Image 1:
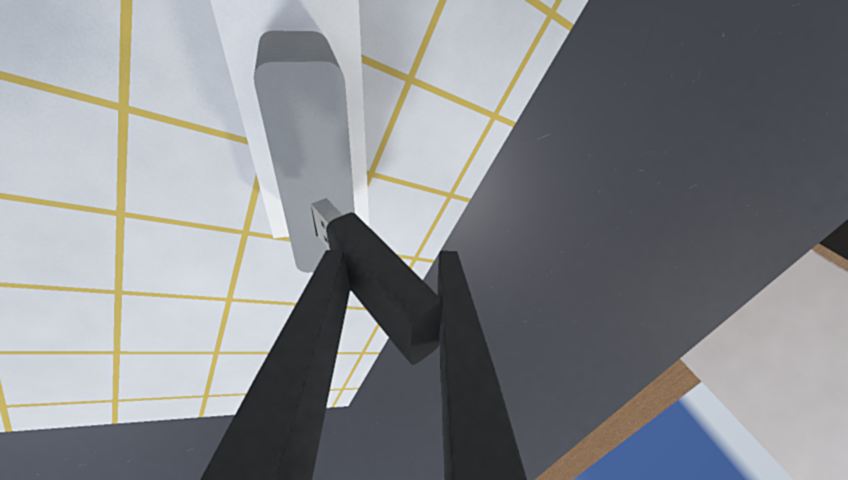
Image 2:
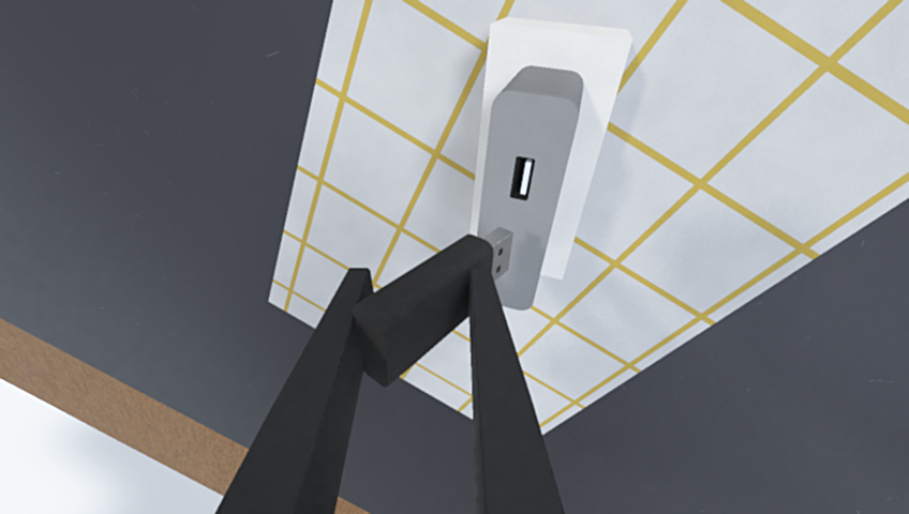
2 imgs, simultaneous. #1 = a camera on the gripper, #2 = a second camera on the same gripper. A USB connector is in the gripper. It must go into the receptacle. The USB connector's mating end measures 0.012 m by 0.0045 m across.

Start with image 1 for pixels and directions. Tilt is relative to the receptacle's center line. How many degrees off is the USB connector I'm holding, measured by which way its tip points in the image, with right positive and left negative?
-21.3°
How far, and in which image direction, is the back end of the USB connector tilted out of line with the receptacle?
21.3° to the right
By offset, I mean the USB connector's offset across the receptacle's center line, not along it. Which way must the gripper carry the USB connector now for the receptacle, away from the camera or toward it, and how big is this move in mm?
Away from the camera, 13 mm.
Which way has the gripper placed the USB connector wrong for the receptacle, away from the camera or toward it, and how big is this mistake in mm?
Toward the camera, 13 mm.
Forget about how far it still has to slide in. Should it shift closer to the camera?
No
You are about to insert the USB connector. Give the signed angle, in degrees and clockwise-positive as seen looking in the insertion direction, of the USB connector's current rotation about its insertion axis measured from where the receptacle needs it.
-2.7°
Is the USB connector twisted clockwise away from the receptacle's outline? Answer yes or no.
No
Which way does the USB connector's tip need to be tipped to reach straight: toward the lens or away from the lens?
Away from the lens, by 2.2°.
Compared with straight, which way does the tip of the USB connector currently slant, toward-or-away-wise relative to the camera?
Toward the camera
